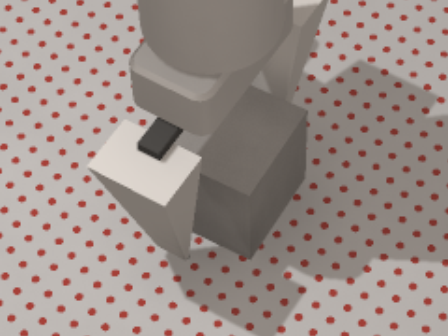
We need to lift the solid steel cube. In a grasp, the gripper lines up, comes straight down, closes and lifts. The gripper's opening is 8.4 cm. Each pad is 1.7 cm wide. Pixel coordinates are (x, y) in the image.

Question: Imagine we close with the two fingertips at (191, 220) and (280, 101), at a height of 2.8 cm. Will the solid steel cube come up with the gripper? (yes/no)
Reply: yes
